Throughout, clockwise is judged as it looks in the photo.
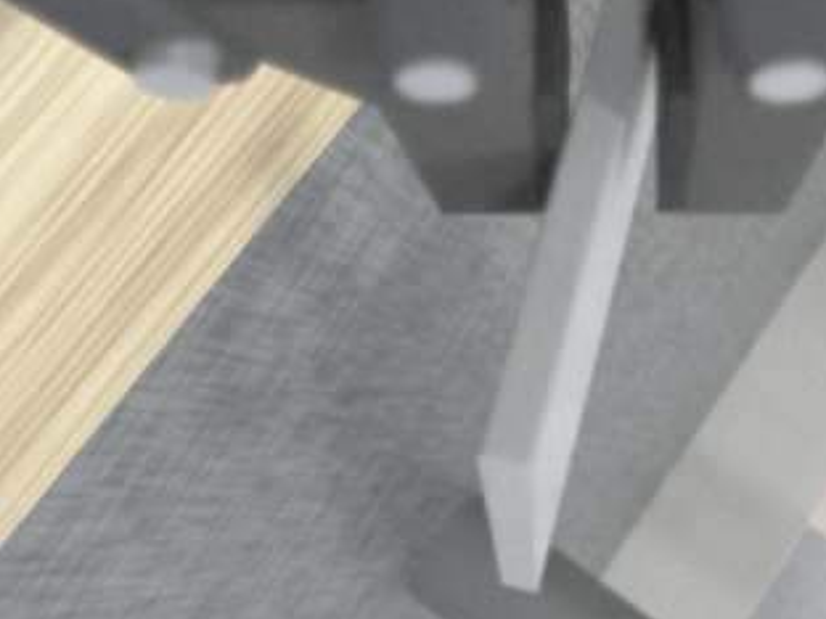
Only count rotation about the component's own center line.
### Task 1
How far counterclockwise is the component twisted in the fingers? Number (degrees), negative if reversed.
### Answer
-13
